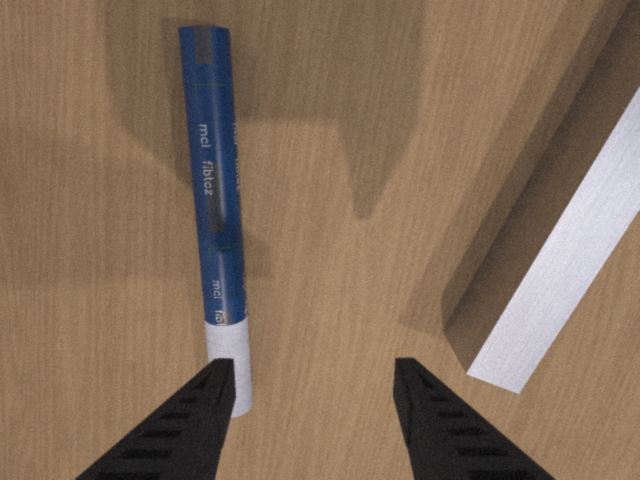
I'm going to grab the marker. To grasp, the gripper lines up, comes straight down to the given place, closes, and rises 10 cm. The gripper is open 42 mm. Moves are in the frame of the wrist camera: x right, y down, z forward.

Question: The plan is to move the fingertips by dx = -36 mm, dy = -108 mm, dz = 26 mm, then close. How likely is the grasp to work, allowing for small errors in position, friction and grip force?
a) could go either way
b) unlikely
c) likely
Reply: a

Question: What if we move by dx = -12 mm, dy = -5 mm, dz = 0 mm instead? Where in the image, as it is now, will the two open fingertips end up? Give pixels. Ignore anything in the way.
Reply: (191, 358) and (350, 357)

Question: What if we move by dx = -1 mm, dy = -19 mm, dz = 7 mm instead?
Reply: (236, 302) and (386, 302)

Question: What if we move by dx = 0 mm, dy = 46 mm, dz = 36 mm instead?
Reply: (255, 478) and (376, 477)
